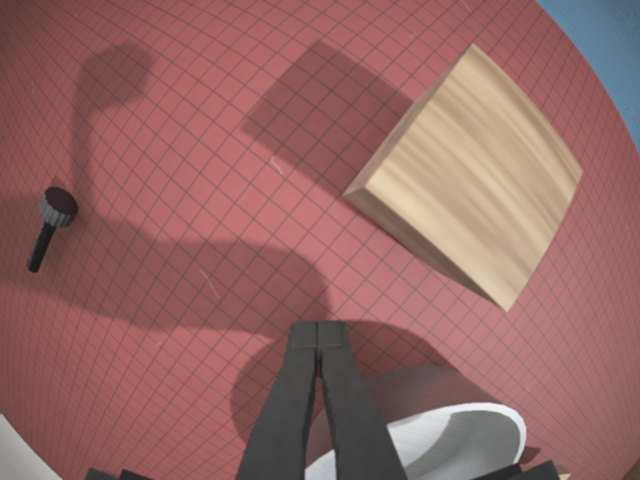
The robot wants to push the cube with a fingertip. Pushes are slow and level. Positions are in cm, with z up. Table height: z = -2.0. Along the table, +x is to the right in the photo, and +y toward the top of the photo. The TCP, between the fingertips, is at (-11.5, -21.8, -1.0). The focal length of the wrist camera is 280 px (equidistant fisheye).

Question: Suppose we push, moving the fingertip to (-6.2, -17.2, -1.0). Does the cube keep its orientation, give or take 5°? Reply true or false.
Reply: false

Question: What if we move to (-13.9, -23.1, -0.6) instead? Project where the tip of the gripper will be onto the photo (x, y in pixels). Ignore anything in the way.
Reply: (264, 366)
